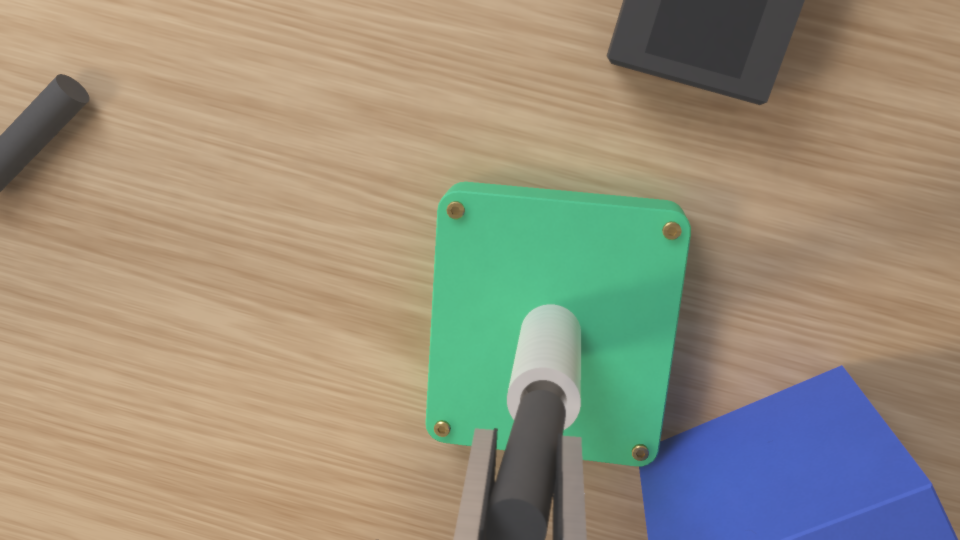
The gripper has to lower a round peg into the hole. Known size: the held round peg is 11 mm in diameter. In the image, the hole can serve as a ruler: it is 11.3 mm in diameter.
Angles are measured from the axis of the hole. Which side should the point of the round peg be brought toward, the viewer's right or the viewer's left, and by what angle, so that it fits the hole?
The viewer's left, 3°
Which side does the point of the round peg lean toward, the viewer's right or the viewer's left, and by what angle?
The viewer's right, 3°
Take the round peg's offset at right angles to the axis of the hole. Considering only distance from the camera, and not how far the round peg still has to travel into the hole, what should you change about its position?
Move it farther from the camera
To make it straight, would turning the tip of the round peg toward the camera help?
Yes
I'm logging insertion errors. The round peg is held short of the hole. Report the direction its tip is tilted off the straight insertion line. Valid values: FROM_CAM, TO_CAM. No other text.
FROM_CAM
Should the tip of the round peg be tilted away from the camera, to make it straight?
No
